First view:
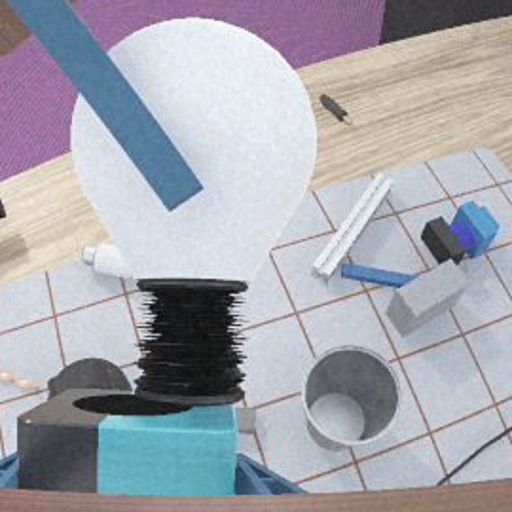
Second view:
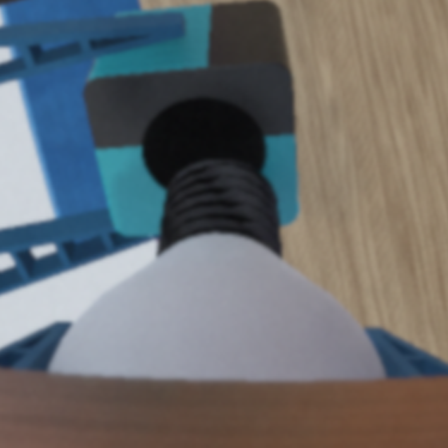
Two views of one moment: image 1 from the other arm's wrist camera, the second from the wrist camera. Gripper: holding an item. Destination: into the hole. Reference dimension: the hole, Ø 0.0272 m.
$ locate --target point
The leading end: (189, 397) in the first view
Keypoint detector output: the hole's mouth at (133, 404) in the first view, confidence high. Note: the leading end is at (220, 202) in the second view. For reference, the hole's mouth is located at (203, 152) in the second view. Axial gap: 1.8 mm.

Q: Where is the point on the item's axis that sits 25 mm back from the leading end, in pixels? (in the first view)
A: (192, 285)
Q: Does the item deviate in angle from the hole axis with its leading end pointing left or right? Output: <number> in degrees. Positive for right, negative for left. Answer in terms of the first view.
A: 0
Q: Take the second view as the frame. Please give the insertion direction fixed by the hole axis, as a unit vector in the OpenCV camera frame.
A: [0.02, -0.56, 0.83]
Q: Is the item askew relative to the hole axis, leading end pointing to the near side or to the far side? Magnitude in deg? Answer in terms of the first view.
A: 0°
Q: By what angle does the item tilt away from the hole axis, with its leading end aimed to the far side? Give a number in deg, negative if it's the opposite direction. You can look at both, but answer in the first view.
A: 0
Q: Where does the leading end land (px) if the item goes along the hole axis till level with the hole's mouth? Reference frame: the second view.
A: (220, 197)
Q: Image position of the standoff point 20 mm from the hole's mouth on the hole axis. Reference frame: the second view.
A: (200, 210)
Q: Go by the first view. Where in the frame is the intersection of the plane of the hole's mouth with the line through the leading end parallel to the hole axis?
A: (189, 404)
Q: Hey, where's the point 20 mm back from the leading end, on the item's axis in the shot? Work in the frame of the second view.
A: (219, 263)
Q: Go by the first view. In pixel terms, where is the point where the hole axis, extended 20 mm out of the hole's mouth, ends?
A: (134, 314)
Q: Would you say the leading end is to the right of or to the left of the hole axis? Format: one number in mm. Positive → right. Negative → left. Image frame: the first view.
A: +13
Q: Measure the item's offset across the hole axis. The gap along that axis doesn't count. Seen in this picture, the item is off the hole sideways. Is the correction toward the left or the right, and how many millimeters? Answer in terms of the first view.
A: Toward the left, 13 mm
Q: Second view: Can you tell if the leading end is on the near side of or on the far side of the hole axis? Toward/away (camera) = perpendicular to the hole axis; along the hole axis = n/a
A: Far side
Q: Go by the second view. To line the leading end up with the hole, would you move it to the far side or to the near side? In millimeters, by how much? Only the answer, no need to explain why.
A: Near side, 12 mm
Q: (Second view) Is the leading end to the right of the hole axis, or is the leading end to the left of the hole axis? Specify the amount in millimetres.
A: Right, 4 mm
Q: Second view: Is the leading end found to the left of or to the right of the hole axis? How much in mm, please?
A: Right, 4 mm
